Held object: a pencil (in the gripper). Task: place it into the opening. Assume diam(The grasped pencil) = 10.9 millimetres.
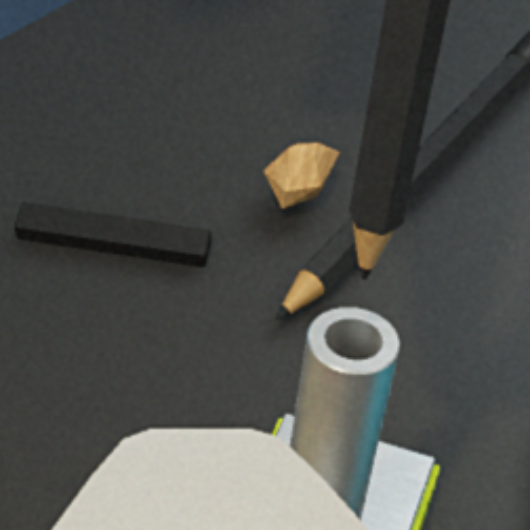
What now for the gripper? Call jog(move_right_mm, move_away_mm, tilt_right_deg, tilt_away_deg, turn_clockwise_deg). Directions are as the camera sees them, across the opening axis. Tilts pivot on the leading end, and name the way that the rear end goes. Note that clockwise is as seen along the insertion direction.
jog(0.3, -0.1, 0, 0, 0)
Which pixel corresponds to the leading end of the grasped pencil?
(363, 278)
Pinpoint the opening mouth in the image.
(353, 339)
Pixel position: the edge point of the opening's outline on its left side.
(324, 333)
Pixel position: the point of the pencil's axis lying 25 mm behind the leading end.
(383, 179)
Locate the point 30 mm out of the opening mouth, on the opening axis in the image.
(374, 229)
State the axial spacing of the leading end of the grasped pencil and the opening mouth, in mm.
17 mm
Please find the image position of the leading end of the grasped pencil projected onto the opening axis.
(365, 278)
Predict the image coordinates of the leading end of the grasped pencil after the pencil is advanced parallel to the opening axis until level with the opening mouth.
(352, 338)
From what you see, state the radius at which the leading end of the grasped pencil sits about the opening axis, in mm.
0 mm
